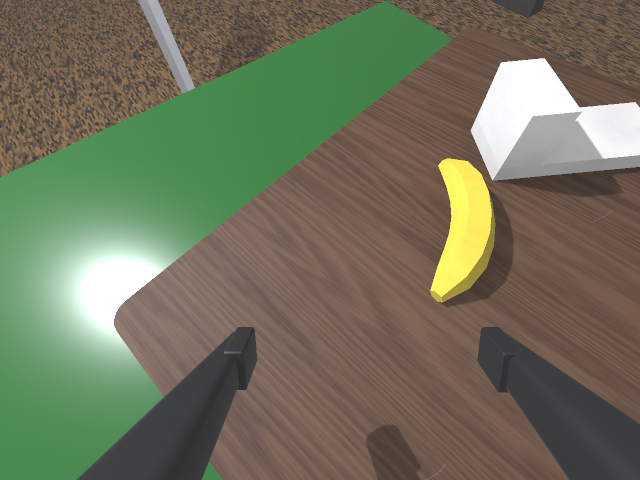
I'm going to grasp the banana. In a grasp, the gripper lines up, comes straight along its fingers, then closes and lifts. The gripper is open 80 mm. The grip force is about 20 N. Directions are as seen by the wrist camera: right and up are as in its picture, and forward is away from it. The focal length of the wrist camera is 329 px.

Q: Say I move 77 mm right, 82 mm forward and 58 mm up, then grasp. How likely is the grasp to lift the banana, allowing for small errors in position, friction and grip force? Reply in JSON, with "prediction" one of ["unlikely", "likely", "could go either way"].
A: {"prediction": "could go either way"}
